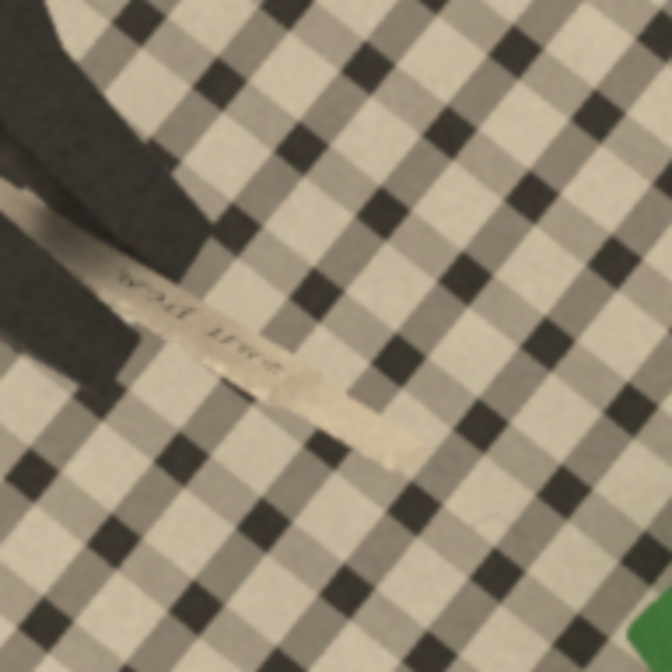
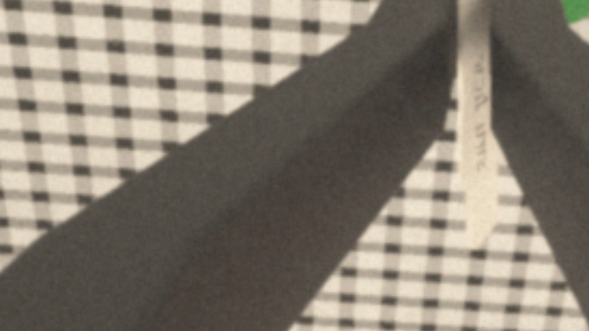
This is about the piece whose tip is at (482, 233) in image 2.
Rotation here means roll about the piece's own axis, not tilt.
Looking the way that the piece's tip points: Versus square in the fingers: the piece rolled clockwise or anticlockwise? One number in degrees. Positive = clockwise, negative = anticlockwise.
26
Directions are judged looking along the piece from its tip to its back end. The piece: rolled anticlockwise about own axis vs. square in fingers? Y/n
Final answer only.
yes
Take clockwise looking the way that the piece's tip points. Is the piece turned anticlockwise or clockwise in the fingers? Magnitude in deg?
26° clockwise
